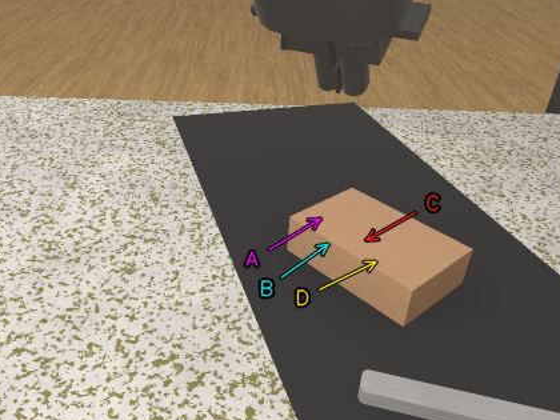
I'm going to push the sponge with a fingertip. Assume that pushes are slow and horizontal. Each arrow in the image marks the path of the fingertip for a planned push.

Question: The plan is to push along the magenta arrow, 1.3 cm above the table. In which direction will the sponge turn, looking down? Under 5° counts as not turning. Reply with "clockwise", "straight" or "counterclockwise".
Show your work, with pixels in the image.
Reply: The push goes from [268, 250] to [320, 219].
In the image, it goes mostly right.
The center of mass is at [374, 249].
The push's line passes above the center of mass.
Pushing right, above the center of mass, turns it clockwise.
Answer: clockwise
